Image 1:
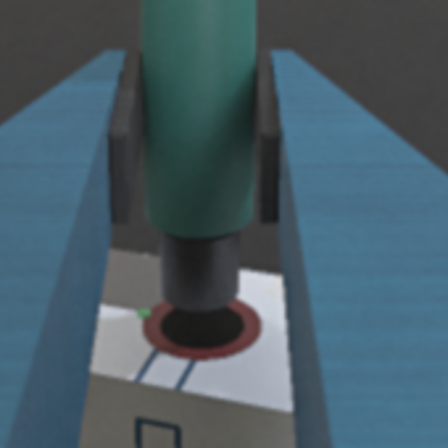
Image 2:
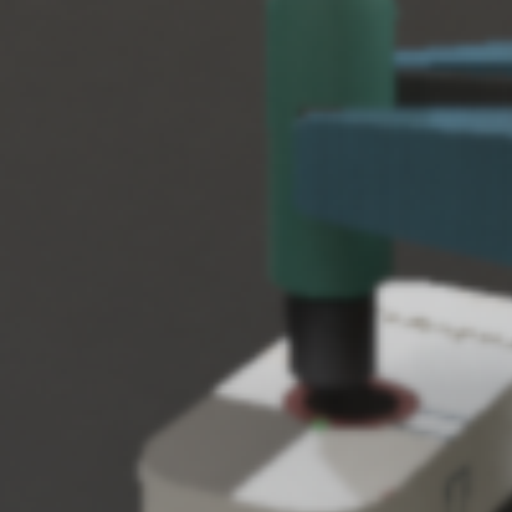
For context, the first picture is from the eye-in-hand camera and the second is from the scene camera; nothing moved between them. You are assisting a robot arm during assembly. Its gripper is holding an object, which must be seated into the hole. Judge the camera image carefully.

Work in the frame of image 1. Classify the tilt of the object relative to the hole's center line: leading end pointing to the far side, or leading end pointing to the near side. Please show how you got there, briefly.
If it were straight, the object would be seen about 58° from end-on
It's seen about 59° from end-on
Its top leans 59 - 58 = 1° to the far side, so its leading end points to the near side
Answer: Near side
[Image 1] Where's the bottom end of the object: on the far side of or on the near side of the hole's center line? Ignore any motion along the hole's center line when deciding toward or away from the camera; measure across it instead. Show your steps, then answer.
Image 1: leading end at (199, 300), hole at (202, 325)
Image 2: leading end at (332, 381), hole at (351, 401)
Let g be the gap along the axis, d the offset away from image 1's camera, and s the offset to the right in image 1
s ≈ -0.3 mm
In image 1 it looks 3.5 mm out along the axis: 0.83 g + 0.55 d = 3.5
In image 2 it looks -2.3 mm across the axis (right is positive): -0.99 d + 0.11 s = -2.3
Solving: g = 2.7 mm, d = 2.3 mm
Answer: Far side
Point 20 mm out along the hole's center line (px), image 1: (201, 200)
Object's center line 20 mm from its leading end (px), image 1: (199, 173)
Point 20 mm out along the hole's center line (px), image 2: (355, 249)
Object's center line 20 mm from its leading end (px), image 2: (331, 227)
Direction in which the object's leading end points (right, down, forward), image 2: [0.00, 0.93, 0.36]
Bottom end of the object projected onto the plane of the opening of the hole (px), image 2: (332, 401)
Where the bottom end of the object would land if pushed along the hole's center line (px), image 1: (199, 316)
